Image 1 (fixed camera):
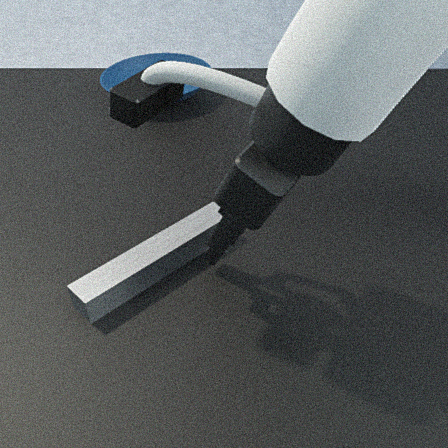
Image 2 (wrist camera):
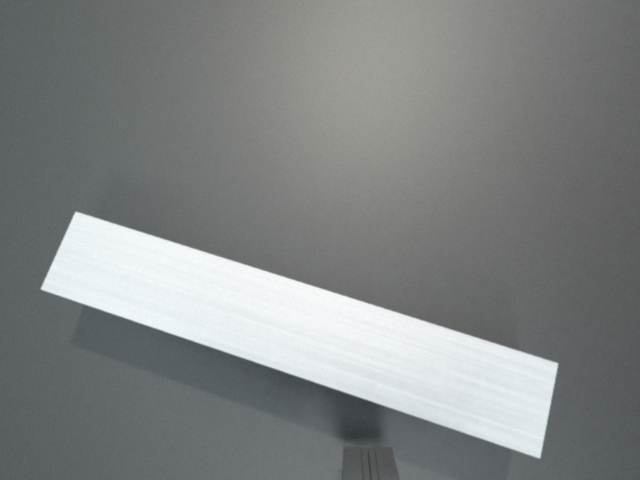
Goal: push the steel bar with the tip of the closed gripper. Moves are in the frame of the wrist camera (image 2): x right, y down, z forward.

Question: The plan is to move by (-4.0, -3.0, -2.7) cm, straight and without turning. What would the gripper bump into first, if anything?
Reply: Nothing
